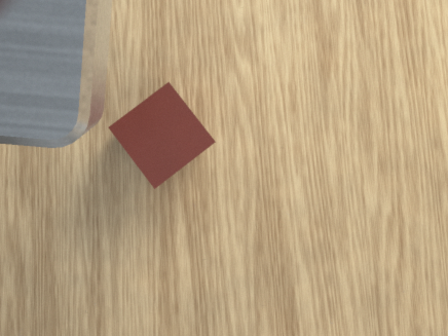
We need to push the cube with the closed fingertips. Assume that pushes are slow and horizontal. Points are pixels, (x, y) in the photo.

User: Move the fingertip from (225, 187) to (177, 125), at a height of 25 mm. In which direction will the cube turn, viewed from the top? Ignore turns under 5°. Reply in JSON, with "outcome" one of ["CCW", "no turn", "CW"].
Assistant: {"outcome": "CCW"}
